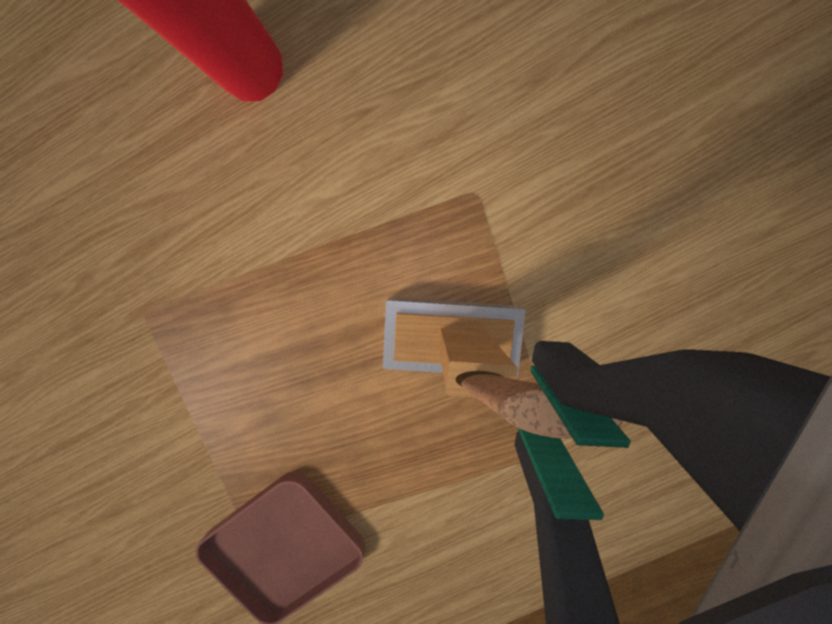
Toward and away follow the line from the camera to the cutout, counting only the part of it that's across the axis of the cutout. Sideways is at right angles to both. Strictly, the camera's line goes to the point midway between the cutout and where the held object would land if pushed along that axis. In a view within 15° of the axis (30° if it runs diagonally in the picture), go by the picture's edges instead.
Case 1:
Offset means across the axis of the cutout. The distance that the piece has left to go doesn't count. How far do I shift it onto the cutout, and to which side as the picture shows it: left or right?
2.2 mm to the left
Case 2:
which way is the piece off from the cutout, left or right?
right
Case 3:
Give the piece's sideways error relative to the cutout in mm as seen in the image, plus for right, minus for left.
+2.2 mm
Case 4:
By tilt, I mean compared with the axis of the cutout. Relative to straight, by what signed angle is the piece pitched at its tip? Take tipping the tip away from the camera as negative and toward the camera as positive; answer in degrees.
-17°
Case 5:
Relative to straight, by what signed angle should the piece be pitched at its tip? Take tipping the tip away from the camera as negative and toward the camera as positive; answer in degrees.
+17°
